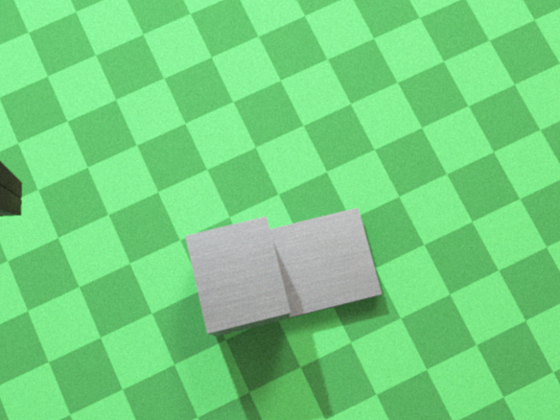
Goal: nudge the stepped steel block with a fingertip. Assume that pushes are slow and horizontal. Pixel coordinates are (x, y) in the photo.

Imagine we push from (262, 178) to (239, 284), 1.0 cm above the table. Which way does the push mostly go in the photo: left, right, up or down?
down

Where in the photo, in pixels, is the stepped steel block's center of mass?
(257, 275)

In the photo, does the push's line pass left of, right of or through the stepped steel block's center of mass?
Left of it

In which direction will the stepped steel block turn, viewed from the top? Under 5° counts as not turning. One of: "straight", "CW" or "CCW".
CCW
